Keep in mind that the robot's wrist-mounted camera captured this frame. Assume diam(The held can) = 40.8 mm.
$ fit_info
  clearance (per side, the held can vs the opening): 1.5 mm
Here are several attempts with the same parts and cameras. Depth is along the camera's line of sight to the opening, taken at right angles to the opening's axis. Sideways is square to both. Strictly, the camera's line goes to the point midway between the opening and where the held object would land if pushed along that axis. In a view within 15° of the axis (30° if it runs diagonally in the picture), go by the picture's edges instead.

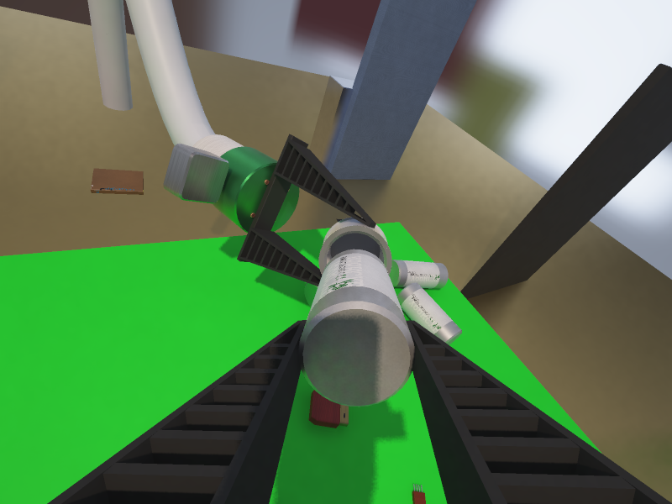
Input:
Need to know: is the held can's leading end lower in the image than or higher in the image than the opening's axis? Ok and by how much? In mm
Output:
0 mm
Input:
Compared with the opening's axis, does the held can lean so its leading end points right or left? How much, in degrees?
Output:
0 deg
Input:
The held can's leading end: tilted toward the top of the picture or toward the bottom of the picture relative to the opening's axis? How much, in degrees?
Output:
0 deg
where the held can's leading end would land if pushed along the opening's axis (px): (355, 262)

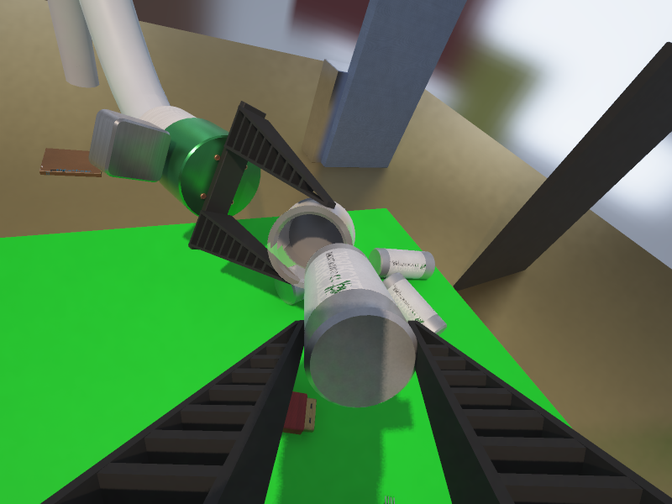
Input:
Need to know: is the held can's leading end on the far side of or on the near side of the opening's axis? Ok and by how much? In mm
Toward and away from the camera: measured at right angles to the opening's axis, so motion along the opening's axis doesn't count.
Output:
far side, 6 mm
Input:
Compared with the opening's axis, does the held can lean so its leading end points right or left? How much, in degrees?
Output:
left, 9 deg
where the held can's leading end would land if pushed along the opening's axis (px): (339, 268)

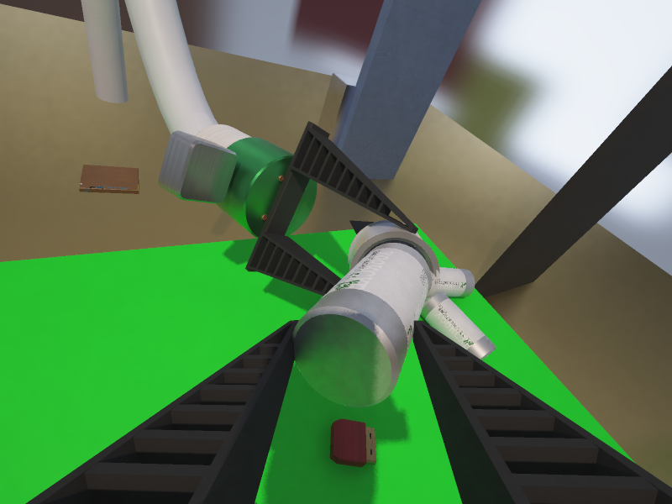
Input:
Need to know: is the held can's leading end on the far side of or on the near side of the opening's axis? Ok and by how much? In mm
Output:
near side, 2 mm
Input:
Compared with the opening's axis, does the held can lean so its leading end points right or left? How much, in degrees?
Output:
right, 20 deg
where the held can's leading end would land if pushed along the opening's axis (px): (394, 271)

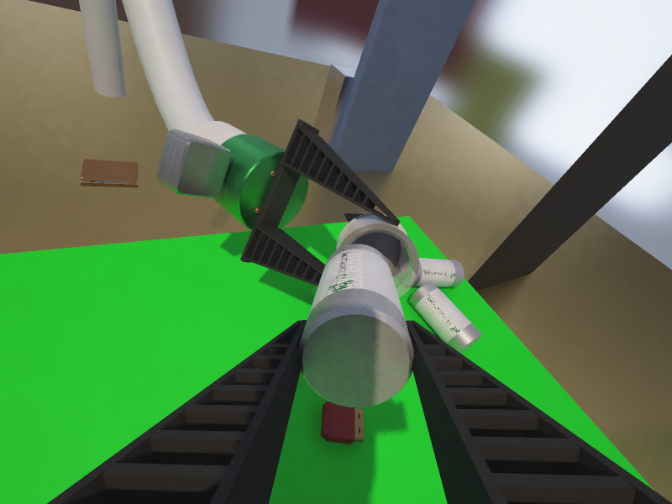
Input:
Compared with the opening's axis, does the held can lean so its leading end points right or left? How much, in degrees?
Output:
right, 1 deg
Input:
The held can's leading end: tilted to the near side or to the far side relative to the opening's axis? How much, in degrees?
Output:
near side, 2 deg
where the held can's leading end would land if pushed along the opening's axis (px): (356, 266)

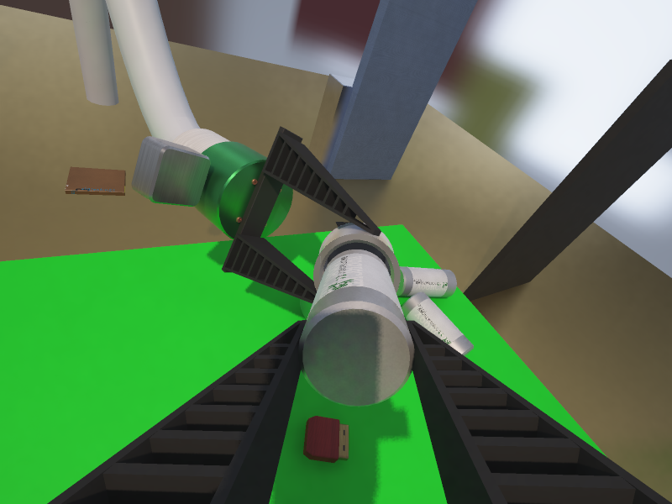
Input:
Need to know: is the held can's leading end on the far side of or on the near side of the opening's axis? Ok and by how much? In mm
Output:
0 mm
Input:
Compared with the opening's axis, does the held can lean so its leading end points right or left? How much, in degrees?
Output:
0 deg
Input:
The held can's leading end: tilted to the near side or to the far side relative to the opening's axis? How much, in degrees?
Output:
0 deg
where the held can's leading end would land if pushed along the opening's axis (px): (356, 277)

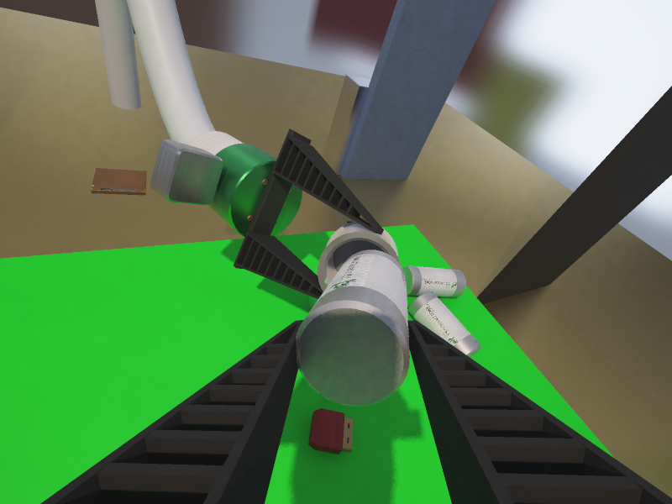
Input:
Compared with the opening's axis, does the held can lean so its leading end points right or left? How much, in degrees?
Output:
right, 5 deg
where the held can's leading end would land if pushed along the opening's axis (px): (371, 274)

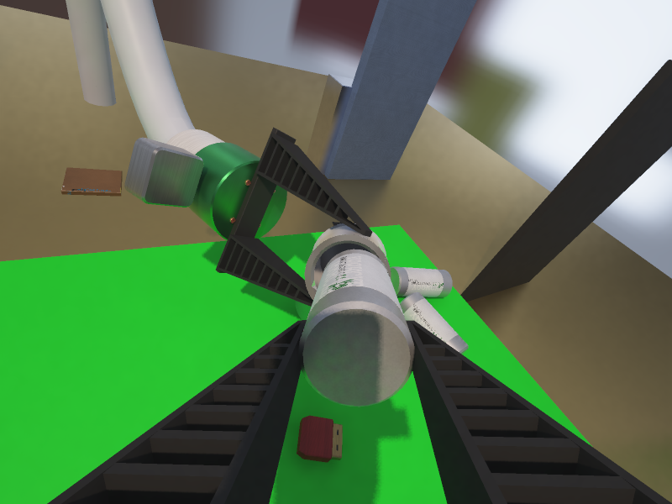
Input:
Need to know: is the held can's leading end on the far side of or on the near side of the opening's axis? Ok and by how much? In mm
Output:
0 mm
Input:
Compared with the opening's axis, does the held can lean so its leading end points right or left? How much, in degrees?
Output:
0 deg
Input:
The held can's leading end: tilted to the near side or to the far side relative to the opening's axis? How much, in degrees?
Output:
0 deg
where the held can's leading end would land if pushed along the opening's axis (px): (355, 276)

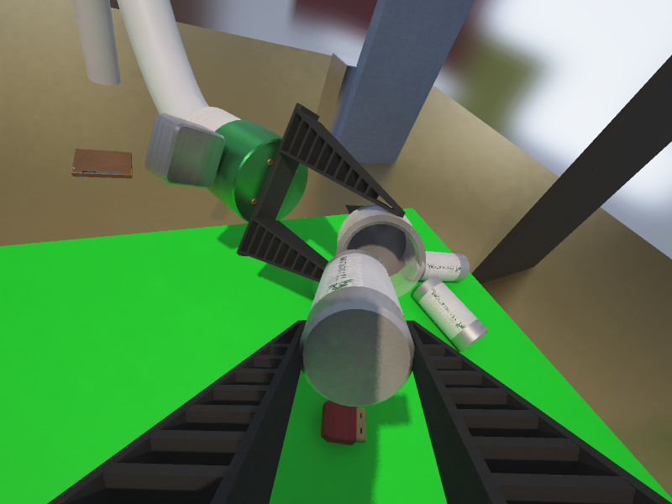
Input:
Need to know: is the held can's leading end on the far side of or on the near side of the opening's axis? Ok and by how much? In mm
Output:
far side, 10 mm
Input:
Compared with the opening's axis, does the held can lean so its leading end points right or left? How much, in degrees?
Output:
left, 1 deg
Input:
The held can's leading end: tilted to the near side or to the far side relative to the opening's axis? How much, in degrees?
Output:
far side, 3 deg
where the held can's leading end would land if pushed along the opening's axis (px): (355, 277)
